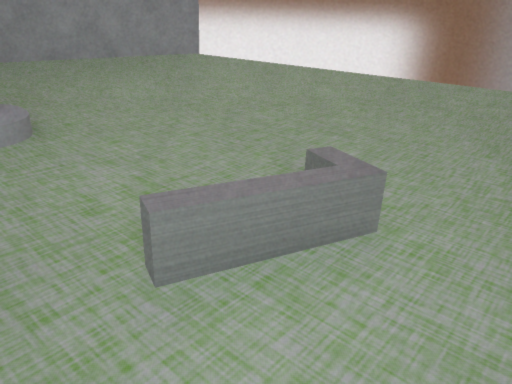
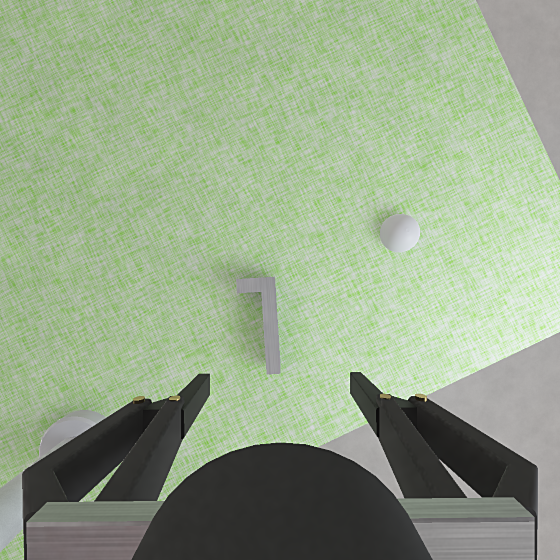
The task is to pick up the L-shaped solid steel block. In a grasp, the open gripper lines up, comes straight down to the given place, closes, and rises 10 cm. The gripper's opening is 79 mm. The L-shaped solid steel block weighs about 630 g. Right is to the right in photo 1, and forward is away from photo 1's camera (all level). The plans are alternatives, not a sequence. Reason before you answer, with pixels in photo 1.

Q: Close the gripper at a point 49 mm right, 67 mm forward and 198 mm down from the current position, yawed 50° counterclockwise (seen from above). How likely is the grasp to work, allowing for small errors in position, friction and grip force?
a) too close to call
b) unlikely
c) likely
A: Open fingertips: (288, 183) and (423, 202)
Their height above the table: 6 mm
Way in: clear.
The fingers overlap it by 27 mm from their tips.
They only catch its edge, so the first finger pushes it aside.
Answer: b

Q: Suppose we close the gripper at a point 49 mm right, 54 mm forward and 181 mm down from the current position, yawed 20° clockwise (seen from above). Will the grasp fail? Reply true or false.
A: Open fingertips: (343, 152) and (388, 204)
Their height above the table: 23 mm
Way in: clear.
The fingers overlap it by 10 mm from their tips.
They meet a corner or a slope.
That's too steep for friction to hold.
Answer: true

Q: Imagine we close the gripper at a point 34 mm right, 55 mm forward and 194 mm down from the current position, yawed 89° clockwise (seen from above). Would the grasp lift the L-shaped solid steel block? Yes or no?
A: Open fingertips: (270, 204) and (387, 185)
Their height above the table: 10 mm
Way in: clear.
The fingers overlap it by 24 mm from their tips.
Width at the pads: 17 mm
Once gripped, the pads press on it head-on.
Weight: about 630 g
Center of mass: (287, 208), 44 mm horizontally from the middle of where it's gripped
The pads can hold that.
Answer: Yes

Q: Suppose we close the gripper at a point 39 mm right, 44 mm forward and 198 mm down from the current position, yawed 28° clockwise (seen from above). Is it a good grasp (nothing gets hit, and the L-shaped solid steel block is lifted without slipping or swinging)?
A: Open fingertips: (355, 245) and (337, 182)
Their height above the table: 6 mm
Way in: clear.
The fingers overlap it by 28 mm from their tips.
They meet a corner or a slope.
That's too steep for friction to hold.
Answer: No

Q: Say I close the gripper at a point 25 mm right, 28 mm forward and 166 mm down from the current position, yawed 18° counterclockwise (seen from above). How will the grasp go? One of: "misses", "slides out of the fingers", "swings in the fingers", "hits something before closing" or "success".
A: Open fingertips: (273, 143) and (406, 188)
Their height above the table: 37 mm
Way in: clear.
Between the pads: nothing. They close 4 mm short of it.
Answer: misses
